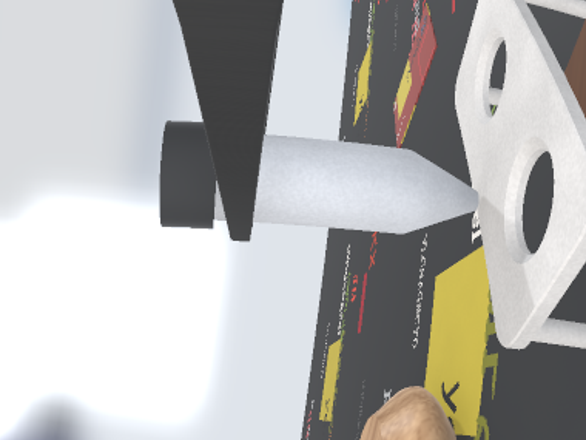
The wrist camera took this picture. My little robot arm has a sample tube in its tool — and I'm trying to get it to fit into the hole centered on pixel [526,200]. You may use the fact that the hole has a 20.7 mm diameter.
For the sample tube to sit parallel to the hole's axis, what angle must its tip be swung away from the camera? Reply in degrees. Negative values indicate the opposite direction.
-8
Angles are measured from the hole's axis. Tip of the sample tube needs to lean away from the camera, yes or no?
No
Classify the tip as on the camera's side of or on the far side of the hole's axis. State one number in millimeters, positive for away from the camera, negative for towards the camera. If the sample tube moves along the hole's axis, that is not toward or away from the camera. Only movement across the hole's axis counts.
30
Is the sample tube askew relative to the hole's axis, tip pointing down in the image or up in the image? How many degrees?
1° up
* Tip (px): (474, 200)
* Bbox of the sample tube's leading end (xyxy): [470, 190, 479, 211]
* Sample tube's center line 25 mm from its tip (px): (374, 188)
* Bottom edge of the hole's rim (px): (518, 252)
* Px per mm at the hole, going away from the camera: 1.9
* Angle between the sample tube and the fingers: 85°
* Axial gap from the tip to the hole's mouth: 1 mm
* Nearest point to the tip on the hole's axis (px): (519, 198)
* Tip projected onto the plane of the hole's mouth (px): (480, 201)
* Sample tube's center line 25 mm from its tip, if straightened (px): (372, 185)
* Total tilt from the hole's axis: 8°
